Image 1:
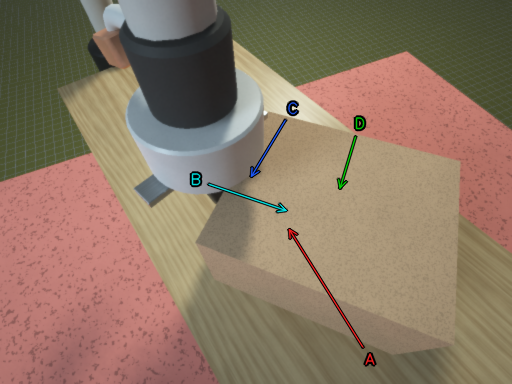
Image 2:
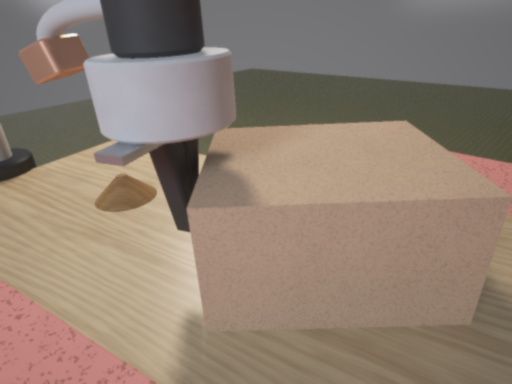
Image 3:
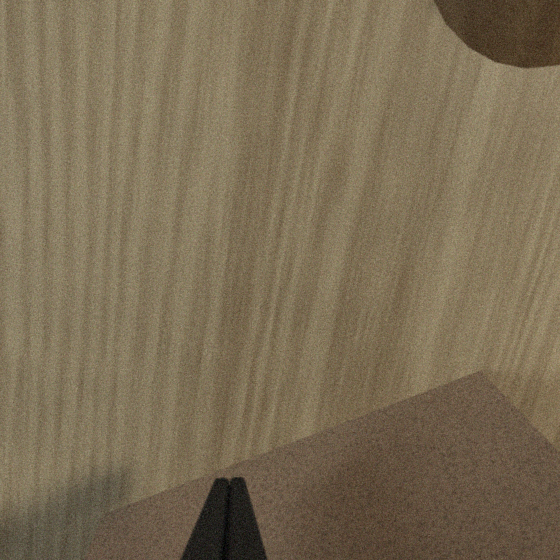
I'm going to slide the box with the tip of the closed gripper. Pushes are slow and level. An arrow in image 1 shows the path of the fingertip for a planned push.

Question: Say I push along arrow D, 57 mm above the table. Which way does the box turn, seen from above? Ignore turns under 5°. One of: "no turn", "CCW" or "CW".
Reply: no turn
